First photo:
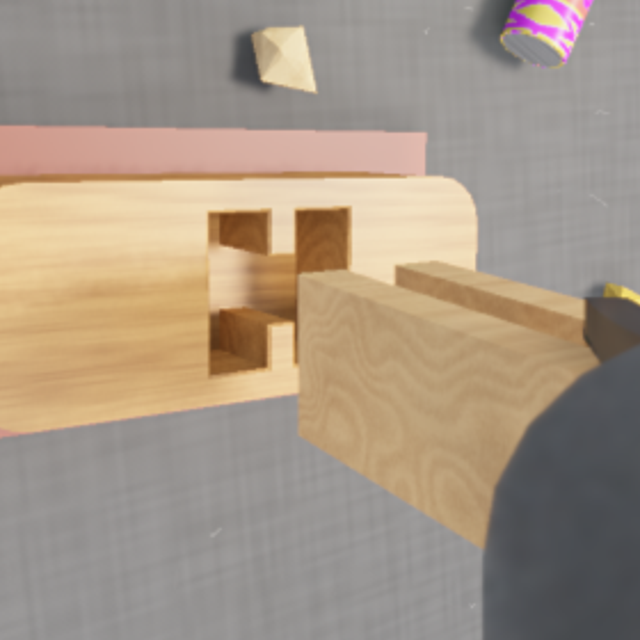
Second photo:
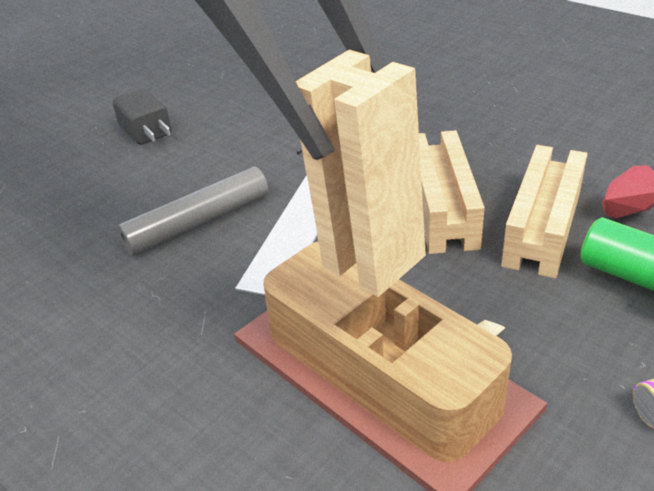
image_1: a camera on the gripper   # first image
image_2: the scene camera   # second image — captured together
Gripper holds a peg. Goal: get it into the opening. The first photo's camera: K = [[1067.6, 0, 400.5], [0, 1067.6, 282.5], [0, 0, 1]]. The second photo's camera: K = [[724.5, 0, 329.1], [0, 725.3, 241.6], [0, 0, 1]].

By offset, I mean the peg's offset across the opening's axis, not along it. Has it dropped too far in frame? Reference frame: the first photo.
Yes
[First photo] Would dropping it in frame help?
No
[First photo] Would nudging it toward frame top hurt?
No
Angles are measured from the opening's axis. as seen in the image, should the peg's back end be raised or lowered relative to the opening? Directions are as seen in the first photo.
it should be raised.
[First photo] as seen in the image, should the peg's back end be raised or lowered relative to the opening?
it should be raised.
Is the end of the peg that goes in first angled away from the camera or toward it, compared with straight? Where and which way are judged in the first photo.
away
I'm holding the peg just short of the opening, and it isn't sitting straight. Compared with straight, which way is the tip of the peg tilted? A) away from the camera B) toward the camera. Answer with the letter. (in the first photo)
A
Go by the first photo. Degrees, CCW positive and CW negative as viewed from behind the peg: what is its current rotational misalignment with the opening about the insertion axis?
1.8°
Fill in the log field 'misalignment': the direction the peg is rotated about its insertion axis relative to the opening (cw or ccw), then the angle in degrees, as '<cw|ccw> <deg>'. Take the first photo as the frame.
ccw 1.8
